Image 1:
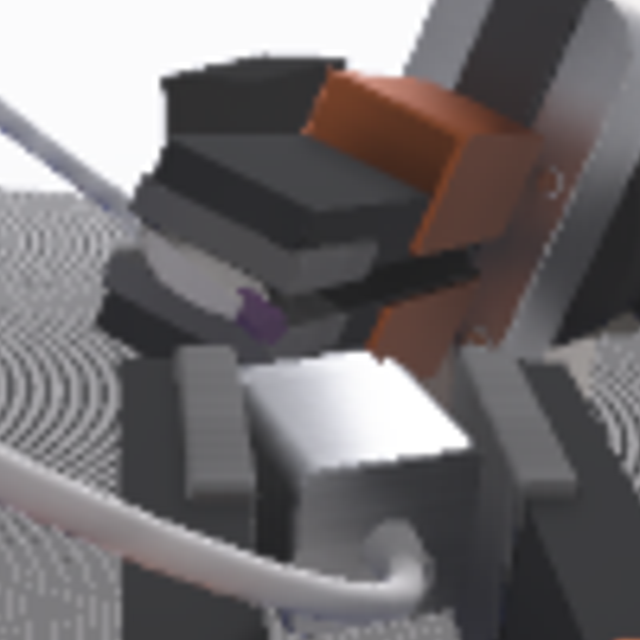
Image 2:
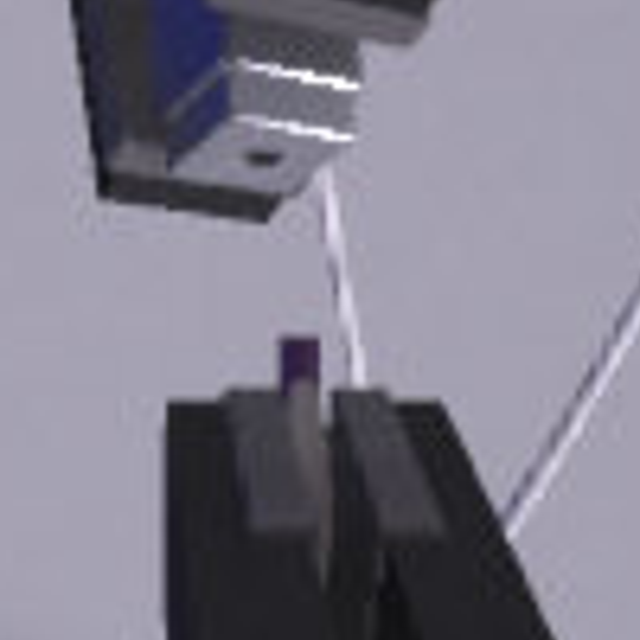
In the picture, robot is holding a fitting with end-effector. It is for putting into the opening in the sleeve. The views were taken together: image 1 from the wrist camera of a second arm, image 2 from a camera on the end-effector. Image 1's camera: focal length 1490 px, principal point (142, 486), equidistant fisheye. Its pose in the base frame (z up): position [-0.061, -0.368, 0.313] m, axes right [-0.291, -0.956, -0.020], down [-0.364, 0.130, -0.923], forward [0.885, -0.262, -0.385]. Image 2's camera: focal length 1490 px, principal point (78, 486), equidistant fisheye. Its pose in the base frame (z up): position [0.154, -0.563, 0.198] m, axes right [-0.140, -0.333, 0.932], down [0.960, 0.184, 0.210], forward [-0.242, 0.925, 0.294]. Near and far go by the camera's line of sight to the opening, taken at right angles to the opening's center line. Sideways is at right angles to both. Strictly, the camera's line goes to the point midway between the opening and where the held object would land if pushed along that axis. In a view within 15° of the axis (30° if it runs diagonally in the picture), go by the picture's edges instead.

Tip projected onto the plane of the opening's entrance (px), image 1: (349, 418)
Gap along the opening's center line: 22.8 mm

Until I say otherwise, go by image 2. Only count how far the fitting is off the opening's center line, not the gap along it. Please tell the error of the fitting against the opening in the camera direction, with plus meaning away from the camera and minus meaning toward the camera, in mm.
-5.6 mm

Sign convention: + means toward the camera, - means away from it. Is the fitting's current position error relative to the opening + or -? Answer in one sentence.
The error is +.
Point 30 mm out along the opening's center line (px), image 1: (203, 311)

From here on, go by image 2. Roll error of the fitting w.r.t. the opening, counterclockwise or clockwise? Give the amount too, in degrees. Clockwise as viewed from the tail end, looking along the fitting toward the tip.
Hard to tell from this view: probably between 7° clockwise and 35° counterclockwise. A closer look or another angle would help.

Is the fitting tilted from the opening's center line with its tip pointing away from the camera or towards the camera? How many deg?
Towards, 11°

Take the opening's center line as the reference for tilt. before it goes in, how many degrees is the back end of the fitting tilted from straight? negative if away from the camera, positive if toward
-11°
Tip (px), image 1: (272, 329)
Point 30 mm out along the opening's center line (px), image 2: (272, 418)
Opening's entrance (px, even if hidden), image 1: (294, 425)

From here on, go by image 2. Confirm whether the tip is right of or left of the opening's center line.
Right

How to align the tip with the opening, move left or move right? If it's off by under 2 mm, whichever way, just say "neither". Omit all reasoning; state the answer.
Left
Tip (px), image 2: (298, 337)
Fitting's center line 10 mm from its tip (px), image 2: (299, 433)
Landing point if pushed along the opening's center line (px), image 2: (287, 136)
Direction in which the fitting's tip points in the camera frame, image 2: [0.00, -1.00, 0.00]
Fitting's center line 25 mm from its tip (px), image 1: (174, 247)
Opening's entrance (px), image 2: (260, 158)

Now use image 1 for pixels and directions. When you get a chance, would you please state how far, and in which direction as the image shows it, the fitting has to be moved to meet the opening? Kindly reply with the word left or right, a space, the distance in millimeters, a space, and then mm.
left 5.1 mm

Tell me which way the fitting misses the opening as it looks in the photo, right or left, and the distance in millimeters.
Right, 5.1 millimeters
